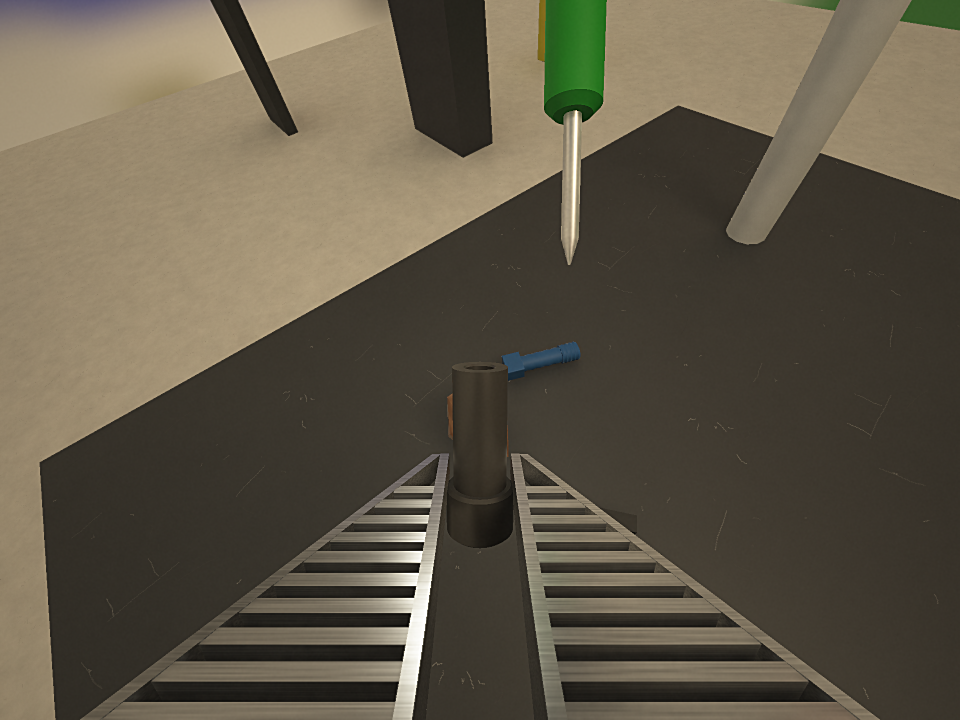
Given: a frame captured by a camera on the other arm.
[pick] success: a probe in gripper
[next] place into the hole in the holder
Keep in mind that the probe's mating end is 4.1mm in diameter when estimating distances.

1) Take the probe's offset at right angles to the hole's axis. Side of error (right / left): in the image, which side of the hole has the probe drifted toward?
Right
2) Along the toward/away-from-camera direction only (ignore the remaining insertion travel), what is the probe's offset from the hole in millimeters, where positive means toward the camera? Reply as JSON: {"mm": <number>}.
{"mm": -23.2}
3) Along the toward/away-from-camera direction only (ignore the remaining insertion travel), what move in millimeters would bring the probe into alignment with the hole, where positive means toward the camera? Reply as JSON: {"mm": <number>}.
{"mm": 23.2}
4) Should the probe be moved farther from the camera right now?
No
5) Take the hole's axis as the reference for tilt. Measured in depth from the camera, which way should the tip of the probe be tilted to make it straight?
Away from the camera
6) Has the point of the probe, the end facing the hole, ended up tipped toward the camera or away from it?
Toward the camera
